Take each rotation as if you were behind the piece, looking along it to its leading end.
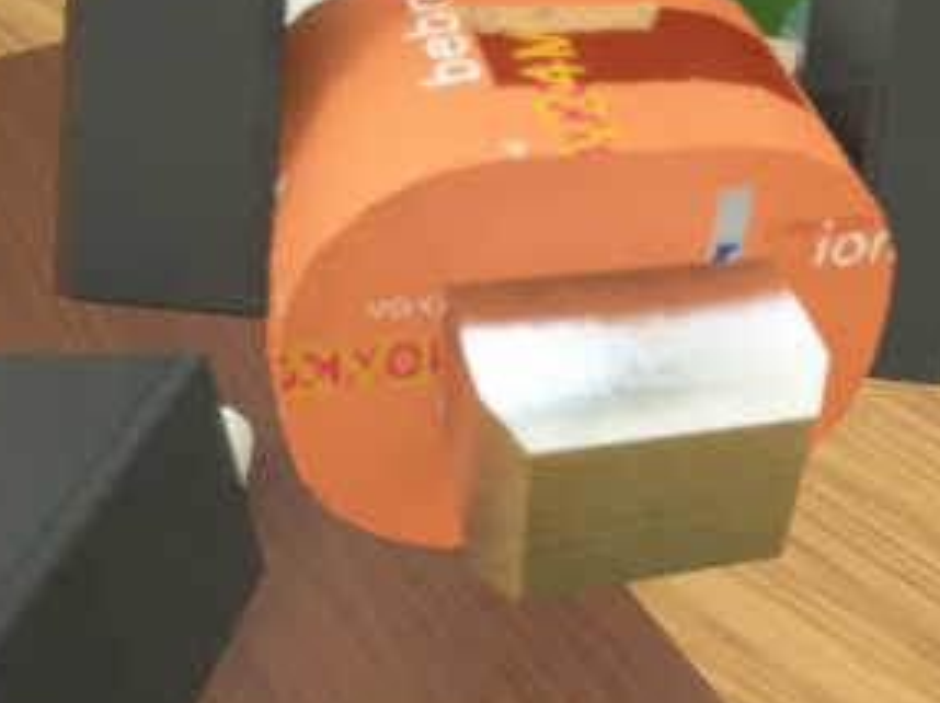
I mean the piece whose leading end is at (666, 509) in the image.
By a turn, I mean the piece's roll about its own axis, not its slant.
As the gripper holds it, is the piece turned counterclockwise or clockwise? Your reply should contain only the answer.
clockwise

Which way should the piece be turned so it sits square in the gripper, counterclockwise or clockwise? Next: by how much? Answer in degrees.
14.4° counterclockwise

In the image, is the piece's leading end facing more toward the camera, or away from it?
toward
